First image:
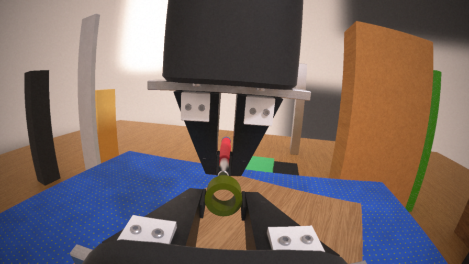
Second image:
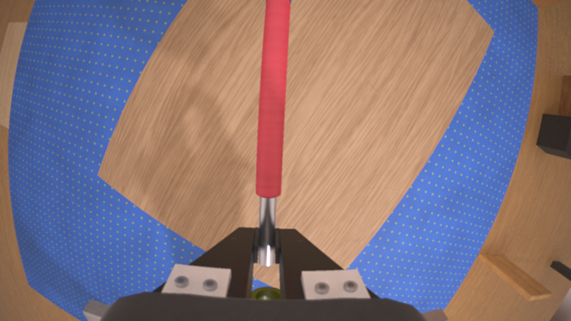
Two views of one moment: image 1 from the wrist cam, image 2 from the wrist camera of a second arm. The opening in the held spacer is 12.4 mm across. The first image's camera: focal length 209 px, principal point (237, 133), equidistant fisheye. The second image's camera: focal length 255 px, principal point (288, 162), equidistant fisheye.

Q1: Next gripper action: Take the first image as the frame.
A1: It's lined up and straight, so guide it straight on.
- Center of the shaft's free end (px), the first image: (223, 176)
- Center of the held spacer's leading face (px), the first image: (223, 190)
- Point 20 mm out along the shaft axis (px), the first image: (222, 188)
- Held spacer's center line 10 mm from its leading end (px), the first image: (223, 198)
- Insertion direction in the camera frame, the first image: [-0.04, -0.15, 0.99]
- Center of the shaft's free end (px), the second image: (266, 263)
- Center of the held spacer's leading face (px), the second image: (268, 296)
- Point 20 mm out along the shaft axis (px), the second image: (265, 297)
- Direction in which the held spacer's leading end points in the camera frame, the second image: [0.05, -0.99, -0.12]
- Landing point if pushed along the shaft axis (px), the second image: (268, 262)
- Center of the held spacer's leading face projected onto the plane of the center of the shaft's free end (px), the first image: (224, 177)

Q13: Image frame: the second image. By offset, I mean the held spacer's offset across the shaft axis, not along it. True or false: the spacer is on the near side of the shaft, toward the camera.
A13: False
